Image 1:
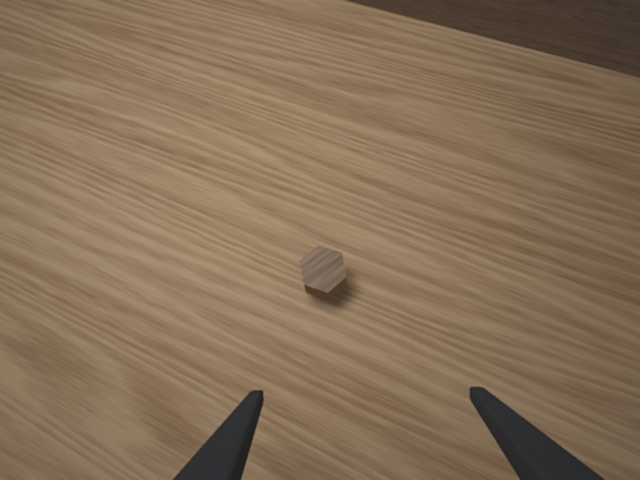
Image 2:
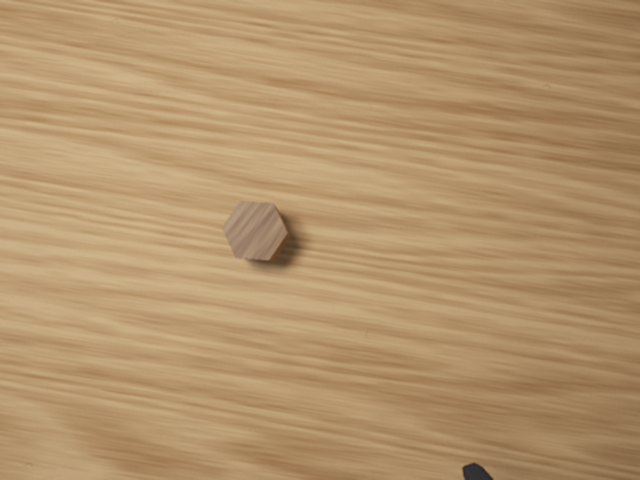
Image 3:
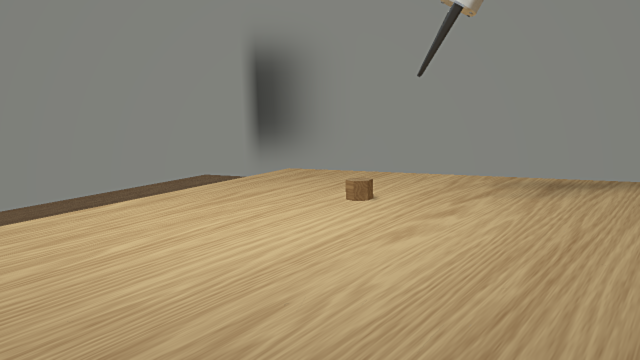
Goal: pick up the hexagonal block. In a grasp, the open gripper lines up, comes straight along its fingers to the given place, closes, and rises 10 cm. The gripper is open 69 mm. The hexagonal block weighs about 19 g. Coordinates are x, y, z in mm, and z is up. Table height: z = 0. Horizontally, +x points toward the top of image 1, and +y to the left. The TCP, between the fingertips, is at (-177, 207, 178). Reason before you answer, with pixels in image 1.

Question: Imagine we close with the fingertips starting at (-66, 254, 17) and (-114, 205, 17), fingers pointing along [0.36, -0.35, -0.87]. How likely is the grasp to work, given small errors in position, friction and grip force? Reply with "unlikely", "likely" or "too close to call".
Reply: Open fingertips: (290, 249) and (349, 304)
Their height above the table: 17 mm
Way in: clear.
The fingers overlap it by 16 mm from their tips.
Width at the pads: 35 mm
Once gripped, the pads press on it head-on.
Weight: about 19 g
Center of mass: (323, 273)
The pads can hold that.
Answer: likely
